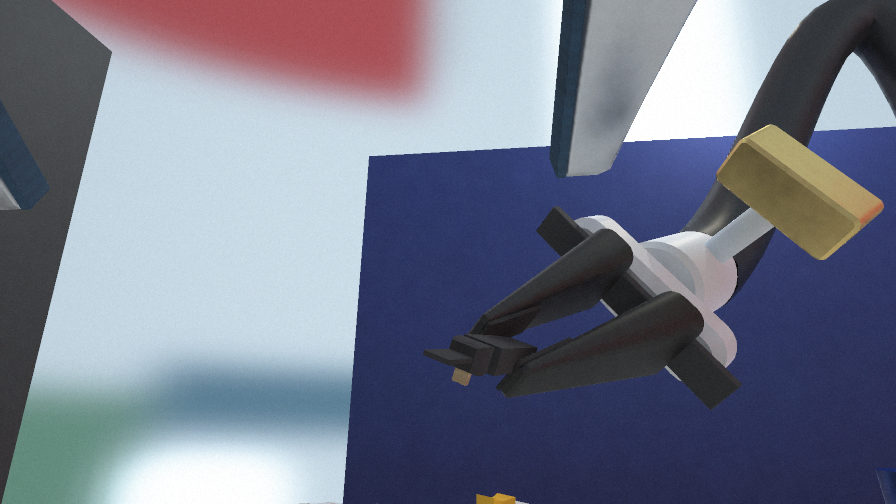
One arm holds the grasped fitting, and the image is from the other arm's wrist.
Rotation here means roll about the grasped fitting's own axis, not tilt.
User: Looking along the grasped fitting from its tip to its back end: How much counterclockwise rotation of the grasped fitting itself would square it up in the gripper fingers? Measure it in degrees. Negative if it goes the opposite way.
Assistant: -29
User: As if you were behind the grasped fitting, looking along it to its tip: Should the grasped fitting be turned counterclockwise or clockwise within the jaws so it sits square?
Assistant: counterclockwise
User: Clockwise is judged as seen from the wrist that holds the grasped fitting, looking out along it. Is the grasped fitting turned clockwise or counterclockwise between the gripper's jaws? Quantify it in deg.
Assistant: clockwise, 29 degrees
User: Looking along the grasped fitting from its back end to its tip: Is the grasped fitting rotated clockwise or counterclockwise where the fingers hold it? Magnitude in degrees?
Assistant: clockwise, 29 degrees
